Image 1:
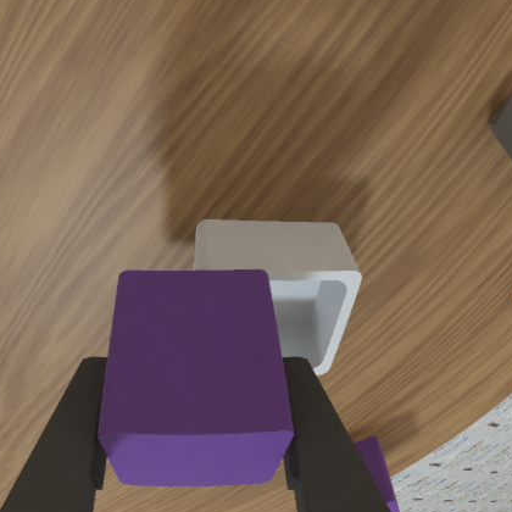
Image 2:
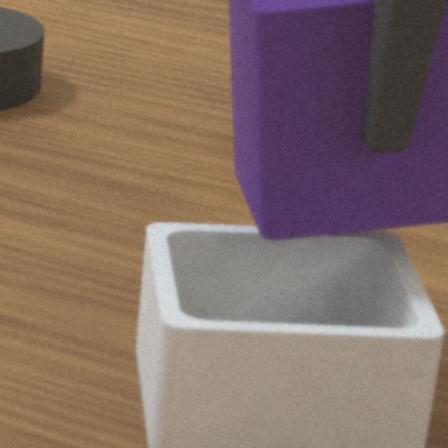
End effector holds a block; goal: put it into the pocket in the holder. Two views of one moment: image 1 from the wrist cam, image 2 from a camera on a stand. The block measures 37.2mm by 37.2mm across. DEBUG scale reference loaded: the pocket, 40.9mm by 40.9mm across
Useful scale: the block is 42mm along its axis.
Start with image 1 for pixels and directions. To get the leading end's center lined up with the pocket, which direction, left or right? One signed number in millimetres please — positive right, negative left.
21.8
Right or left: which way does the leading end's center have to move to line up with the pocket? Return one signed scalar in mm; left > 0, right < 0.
-21.8
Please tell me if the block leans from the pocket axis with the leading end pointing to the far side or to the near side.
near side
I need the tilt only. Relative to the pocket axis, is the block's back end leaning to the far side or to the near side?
far side
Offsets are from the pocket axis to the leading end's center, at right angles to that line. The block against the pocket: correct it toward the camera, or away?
away
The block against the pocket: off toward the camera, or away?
toward the camera
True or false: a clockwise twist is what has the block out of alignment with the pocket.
False
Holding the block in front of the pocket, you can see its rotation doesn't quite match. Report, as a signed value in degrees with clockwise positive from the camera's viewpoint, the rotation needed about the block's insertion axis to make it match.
+3 degrees
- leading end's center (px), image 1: (193, 316)
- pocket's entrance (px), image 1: (271, 330)
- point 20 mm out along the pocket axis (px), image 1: (280, 381)
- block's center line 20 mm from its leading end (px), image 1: (194, 379)
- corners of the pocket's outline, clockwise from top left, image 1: (209, 279), (350, 280), (320, 369), (200, 370)
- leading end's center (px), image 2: (346, 192)
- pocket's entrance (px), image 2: (287, 276)
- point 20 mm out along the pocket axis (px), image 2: (300, 171)
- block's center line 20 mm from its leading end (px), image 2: (345, 91)
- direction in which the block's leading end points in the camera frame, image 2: [0.12, 0.87, 0.47]
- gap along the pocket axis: 7.3 mm
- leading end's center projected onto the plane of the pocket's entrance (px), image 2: (341, 228)
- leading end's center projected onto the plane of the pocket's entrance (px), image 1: (193, 298)
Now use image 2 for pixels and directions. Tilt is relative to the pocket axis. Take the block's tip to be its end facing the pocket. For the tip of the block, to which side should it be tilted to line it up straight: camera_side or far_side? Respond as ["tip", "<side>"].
["tip", "camera_side"]
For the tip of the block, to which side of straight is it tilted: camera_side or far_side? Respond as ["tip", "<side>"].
["tip", "far_side"]
